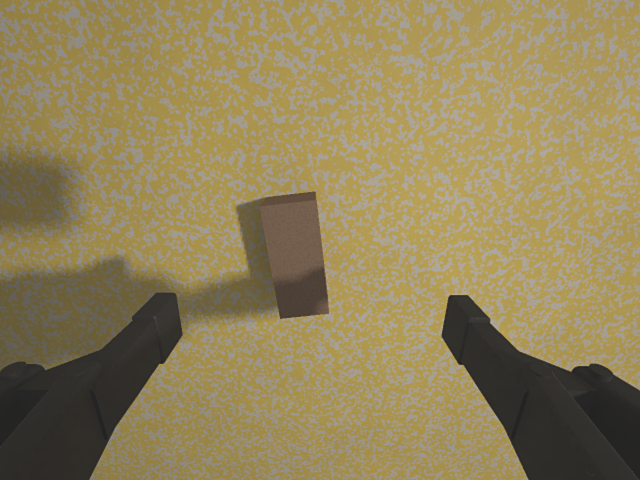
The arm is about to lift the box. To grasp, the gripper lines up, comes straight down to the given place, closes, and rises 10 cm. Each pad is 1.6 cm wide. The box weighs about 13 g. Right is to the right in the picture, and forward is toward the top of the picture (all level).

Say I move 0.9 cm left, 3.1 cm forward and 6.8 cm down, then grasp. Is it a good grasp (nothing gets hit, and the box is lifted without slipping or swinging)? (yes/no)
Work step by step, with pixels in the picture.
Open fingertips: [206, 196] and [387, 198]
Their height above the table: 1.7 cm
Way in: clear.
The fingers overlap it by 0.8 cm from their tips.
Width at the pads: 3.0 cm
Once gripped, the pads press on it head-on.
Weight: about 13 g
Center of mass: [297, 255], 3.3 cm horizontally from the middle of where it's gripped
The pads can hold that.
Answer: yes

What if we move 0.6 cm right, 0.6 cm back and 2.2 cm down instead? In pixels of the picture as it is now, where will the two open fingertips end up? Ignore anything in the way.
[216, 297] and [435, 298]

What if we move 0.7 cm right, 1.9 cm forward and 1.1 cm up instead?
[180, 282] and [488, 285]

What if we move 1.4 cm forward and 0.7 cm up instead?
[165, 291] and [457, 293]

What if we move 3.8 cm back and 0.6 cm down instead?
[199, 381] and [426, 381]

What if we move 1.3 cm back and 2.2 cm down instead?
[205, 311] and [421, 312]

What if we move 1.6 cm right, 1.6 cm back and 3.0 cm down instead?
[245, 307] and [448, 308]

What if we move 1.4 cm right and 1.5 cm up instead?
[204, 340] and [505, 342]
